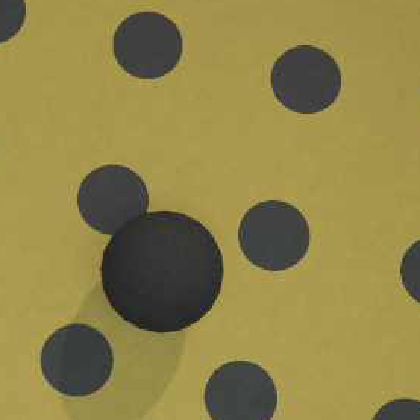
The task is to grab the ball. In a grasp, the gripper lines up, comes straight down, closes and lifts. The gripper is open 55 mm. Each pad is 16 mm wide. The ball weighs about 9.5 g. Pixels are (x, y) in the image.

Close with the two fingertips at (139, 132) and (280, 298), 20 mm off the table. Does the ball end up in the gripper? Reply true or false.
false
